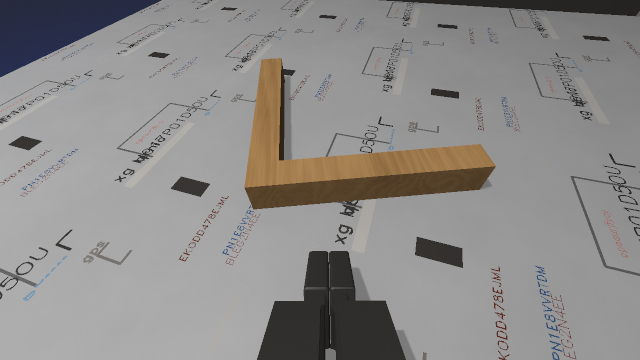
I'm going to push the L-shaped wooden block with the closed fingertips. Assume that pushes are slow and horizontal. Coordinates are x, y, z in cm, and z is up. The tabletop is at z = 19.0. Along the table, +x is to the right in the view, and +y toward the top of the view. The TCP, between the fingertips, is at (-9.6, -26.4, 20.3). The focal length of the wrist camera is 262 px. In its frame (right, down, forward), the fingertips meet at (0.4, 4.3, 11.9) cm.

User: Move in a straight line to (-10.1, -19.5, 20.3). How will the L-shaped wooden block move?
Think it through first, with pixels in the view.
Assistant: The push goes from (329, 275) to (318, 164).
In the view, it goes mostly up.
The center of mass is at (314, 140).
The push's line passes through the center of mass.
Pushing up, through the center of mass, slides it with almost no turn.
Answer: It slides along with almost no turn.
